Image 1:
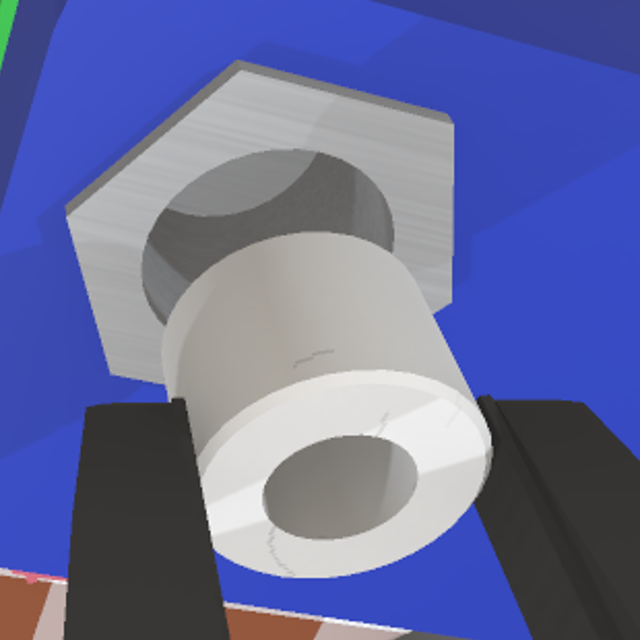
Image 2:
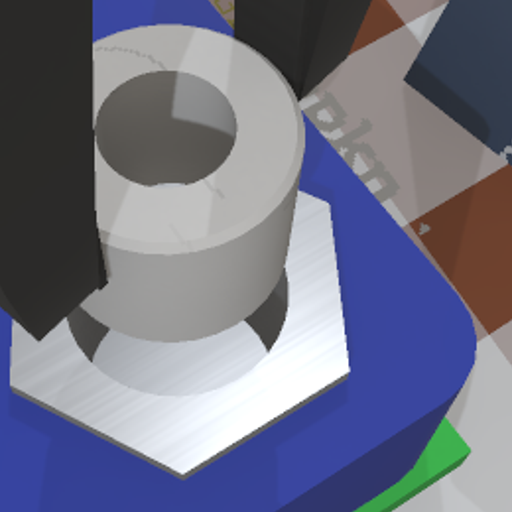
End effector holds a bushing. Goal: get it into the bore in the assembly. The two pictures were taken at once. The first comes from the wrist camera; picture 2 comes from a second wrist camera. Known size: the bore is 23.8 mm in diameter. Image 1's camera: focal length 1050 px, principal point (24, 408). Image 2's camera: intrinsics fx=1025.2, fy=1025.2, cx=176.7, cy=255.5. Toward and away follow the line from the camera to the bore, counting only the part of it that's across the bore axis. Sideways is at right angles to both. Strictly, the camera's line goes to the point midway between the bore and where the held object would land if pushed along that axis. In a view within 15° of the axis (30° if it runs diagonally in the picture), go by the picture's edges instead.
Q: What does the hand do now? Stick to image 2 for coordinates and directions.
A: It's lined up and straight, so push it straight in.
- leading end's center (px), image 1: (290, 341)
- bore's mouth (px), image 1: (266, 261)
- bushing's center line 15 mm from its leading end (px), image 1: (331, 465)
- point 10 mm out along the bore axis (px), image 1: (287, 327)
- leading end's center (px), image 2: (171, 234)
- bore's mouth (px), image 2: (176, 290)
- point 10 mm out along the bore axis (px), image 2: (173, 244)
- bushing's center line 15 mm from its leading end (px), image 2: (166, 145)
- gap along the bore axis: 11.6 mm
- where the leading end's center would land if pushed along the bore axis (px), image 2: (174, 288)
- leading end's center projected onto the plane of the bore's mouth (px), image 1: (265, 264)
